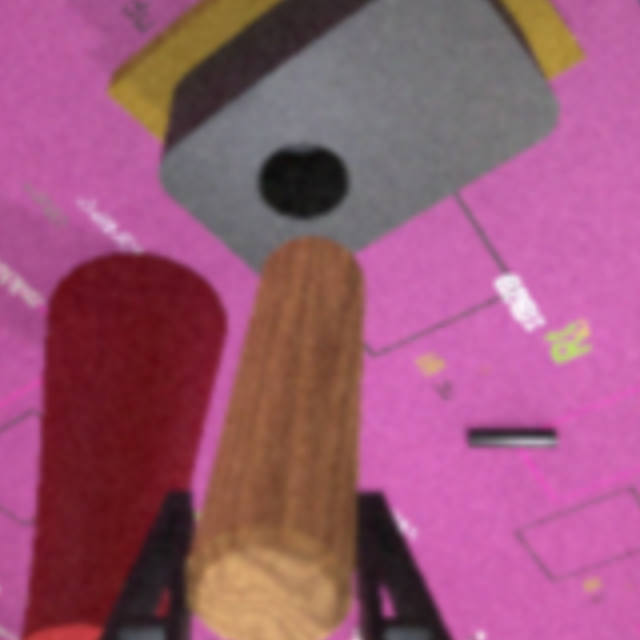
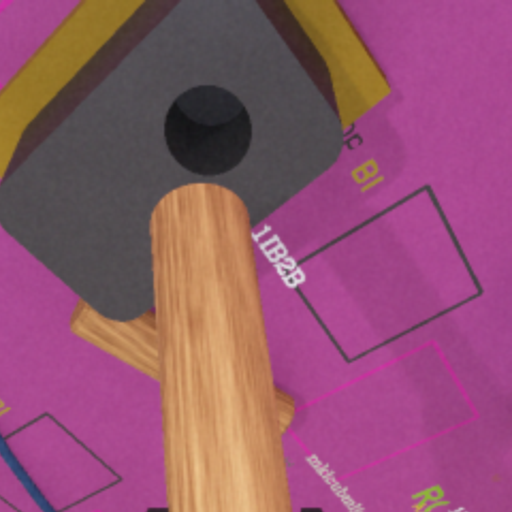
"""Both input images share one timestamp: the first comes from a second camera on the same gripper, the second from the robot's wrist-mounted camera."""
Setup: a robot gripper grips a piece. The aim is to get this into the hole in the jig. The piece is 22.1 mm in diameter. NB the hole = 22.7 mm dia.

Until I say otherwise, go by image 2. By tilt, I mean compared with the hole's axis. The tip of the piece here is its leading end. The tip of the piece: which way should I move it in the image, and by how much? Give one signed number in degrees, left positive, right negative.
-7°

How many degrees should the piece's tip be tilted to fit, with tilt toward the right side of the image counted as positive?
7°

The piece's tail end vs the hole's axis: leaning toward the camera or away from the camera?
away

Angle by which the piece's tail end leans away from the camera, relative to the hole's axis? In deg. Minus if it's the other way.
13

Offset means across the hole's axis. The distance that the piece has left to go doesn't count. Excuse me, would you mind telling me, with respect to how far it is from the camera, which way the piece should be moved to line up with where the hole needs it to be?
Nearer the camera

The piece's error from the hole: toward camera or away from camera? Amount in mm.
Away from camera, 2.3 mm.

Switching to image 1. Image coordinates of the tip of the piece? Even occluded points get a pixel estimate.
(313, 281)

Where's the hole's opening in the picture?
(303, 182)

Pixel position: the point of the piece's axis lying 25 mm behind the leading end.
(305, 337)

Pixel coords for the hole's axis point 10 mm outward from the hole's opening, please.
(304, 204)

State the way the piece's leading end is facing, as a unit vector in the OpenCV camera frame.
[0.09, -0.61, 0.79]

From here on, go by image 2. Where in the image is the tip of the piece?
(199, 219)

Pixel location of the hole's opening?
(208, 132)

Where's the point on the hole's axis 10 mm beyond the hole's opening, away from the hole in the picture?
(207, 148)

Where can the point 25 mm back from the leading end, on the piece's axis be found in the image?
(207, 302)

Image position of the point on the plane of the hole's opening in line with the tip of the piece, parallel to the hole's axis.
(204, 141)

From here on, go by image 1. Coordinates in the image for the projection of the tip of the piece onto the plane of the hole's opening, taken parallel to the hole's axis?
(308, 174)

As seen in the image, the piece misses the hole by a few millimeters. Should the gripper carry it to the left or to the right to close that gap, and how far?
To the left, 1.2 mm

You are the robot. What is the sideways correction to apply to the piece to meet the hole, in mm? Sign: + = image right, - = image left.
-1.2 mm

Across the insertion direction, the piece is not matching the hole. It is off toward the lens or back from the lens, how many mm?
Toward the lens, 2.1 mm.

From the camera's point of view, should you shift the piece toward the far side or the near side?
The far side

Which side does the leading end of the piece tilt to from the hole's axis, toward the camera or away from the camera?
away

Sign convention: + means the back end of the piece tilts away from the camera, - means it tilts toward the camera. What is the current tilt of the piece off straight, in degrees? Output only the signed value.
-14
